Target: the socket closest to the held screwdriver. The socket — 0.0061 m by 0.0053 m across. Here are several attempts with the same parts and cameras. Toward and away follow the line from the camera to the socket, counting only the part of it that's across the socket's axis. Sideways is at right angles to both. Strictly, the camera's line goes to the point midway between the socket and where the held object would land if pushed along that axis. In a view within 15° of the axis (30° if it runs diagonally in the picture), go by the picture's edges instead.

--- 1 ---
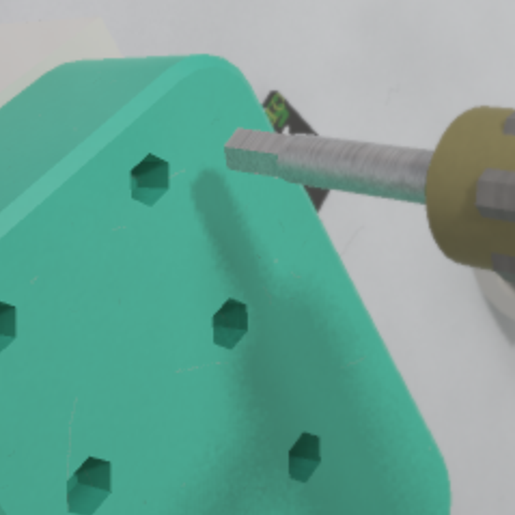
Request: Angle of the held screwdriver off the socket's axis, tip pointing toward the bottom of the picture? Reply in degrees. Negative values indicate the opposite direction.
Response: -4
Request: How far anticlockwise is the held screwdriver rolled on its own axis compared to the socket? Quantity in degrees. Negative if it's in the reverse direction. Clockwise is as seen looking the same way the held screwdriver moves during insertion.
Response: 12
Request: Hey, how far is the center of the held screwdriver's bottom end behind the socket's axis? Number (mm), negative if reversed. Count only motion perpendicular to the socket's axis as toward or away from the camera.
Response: 4.0
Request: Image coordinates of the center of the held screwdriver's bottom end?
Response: [239, 150]
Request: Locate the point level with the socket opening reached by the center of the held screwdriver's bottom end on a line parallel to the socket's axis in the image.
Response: [182, 148]
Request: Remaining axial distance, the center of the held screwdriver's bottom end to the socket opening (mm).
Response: 10.5 mm

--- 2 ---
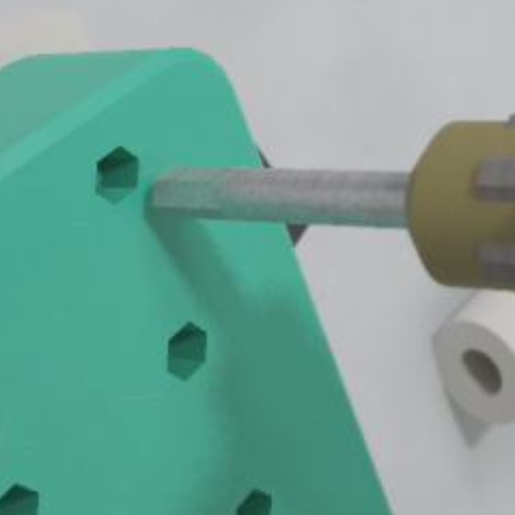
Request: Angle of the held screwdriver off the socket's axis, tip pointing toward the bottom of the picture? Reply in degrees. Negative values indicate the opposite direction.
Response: 0
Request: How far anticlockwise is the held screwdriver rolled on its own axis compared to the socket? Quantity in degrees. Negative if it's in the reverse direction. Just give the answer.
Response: 0
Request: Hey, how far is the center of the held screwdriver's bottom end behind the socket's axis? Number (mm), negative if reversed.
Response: 5.2
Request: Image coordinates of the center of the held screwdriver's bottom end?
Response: [167, 191]
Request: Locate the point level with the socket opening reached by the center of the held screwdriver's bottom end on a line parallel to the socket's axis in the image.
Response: [155, 190]
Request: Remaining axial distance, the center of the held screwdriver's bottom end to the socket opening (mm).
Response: 1.9 mm

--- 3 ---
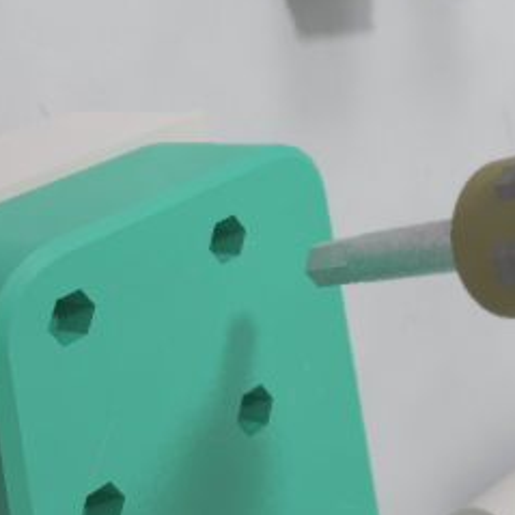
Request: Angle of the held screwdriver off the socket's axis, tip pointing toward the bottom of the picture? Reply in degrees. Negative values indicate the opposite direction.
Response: 6
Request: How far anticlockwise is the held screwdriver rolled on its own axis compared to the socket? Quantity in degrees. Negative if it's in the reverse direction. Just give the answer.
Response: -4
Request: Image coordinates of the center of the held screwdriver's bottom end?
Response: [321, 264]
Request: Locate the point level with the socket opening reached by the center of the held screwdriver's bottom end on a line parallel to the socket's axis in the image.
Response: [225, 255]
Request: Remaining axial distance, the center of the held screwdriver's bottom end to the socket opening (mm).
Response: 17.6 mm

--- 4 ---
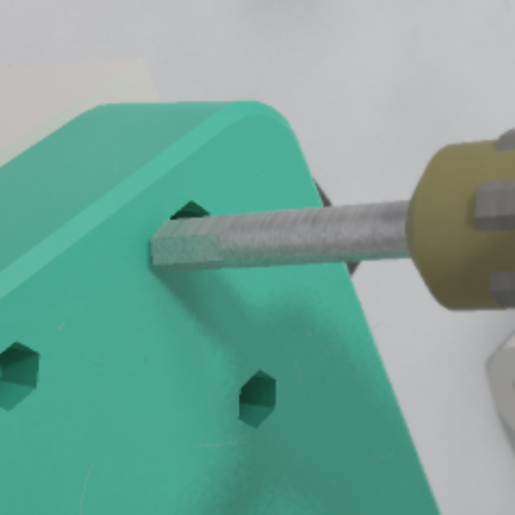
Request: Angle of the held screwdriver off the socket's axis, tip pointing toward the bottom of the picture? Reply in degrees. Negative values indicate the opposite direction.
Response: 6
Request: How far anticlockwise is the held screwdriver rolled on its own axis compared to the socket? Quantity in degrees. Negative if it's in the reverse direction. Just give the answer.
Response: 8
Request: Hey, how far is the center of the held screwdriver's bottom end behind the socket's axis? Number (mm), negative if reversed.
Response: -3.1
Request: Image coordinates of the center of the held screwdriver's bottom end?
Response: [165, 246]
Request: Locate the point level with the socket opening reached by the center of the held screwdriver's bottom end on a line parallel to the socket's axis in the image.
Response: [162, 245]
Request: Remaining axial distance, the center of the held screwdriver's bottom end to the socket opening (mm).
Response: 0.5 mm

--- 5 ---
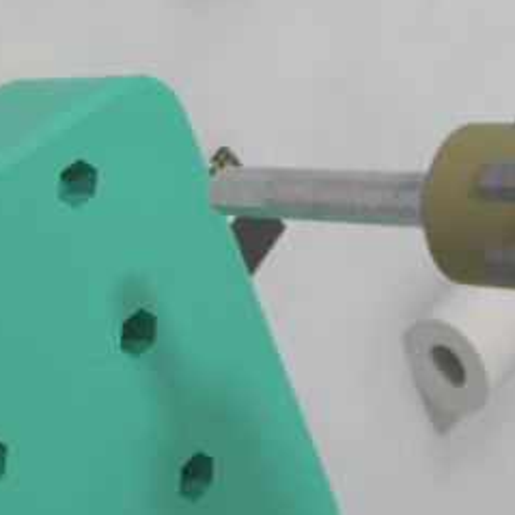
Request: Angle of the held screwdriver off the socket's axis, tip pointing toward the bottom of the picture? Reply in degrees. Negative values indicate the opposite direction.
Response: 0
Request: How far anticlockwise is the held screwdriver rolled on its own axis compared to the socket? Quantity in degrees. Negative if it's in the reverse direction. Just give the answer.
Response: 0
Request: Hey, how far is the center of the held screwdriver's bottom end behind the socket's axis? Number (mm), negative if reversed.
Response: 0.0
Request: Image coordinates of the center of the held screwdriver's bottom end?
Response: [222, 190]
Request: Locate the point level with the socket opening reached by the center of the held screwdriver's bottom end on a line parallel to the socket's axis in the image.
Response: [78, 183]
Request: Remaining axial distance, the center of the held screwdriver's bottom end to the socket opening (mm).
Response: 27.9 mm

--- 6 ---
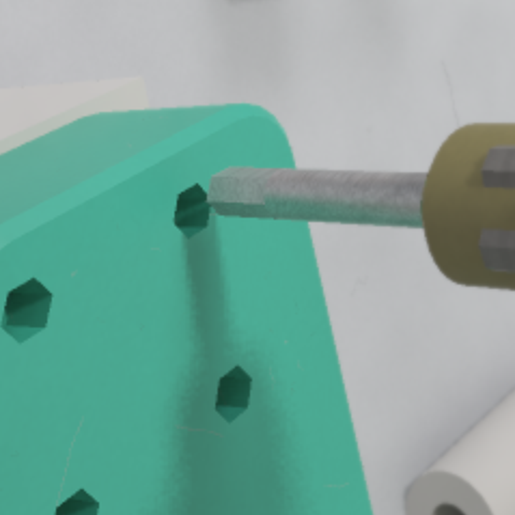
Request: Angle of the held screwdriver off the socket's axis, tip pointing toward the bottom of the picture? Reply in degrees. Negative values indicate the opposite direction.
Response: -2
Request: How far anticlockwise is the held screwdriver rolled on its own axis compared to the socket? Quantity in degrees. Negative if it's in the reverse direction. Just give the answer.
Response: 0
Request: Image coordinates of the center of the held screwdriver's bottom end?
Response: [222, 191]
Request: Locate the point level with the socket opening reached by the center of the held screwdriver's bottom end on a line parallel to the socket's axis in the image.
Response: [191, 191]
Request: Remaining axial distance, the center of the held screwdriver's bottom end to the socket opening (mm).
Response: 5.0 mm

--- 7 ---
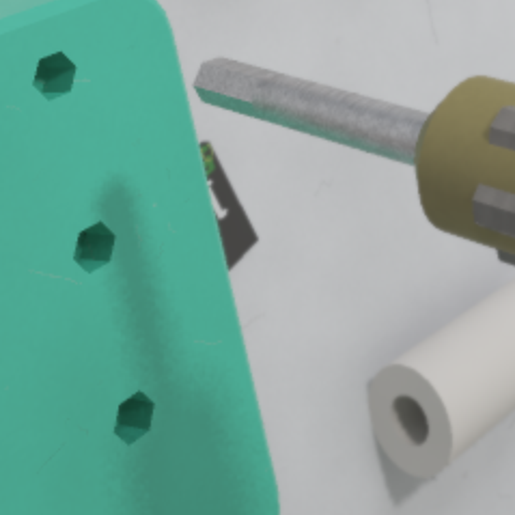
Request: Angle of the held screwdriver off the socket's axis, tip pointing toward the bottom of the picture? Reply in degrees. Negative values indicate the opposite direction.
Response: -12
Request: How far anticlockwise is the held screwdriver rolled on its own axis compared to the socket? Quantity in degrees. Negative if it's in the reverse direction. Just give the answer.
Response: -6
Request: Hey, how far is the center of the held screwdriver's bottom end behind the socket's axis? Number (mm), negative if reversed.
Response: 3.5
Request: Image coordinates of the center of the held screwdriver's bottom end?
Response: [209, 78]
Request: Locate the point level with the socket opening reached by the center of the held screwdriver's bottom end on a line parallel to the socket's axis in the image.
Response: [80, 82]
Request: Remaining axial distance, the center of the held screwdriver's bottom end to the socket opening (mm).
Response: 24.8 mm

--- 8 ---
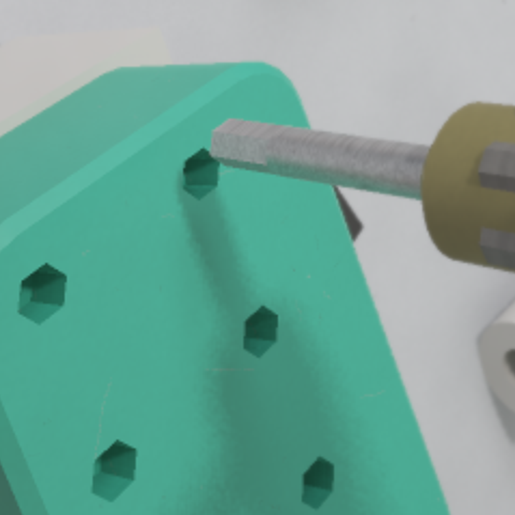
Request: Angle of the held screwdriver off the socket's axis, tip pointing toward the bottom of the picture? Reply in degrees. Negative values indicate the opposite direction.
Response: -5
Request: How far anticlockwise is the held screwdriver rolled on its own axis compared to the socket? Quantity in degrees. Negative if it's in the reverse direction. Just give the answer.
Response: 2
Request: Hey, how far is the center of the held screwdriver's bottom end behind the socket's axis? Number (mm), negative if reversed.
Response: -4.3
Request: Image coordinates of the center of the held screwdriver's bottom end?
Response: [225, 141]
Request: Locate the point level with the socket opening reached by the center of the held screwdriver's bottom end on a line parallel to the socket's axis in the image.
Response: [175, 141]
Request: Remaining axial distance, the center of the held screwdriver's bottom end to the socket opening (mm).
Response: 9.0 mm
